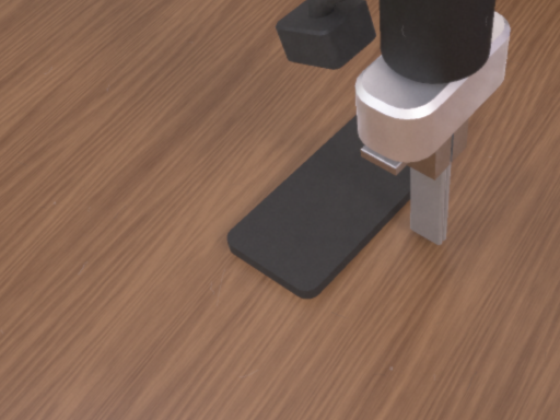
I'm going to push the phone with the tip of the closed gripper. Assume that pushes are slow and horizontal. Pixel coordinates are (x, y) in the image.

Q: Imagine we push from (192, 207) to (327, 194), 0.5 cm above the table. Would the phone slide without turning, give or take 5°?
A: No.
